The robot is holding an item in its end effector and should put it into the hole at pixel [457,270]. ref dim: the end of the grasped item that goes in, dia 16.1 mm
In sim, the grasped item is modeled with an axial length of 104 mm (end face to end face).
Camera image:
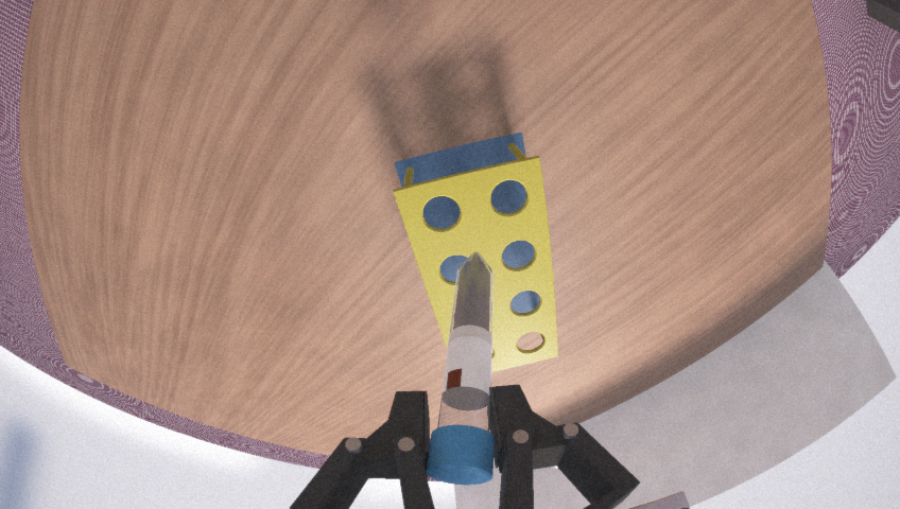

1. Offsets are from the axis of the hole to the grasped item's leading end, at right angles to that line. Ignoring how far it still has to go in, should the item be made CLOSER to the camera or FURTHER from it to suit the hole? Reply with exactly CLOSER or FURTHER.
FURTHER

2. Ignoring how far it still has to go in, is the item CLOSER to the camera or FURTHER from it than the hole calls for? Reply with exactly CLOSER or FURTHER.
CLOSER

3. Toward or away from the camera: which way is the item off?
Toward the camera

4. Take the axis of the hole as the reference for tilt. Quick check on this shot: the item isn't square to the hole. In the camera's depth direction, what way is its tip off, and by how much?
Toward the camera, 5°

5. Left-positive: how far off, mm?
-11 mm

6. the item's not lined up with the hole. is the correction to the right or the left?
to the left

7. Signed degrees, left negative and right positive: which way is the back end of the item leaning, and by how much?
-10°

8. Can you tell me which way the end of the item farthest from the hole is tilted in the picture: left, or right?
Left
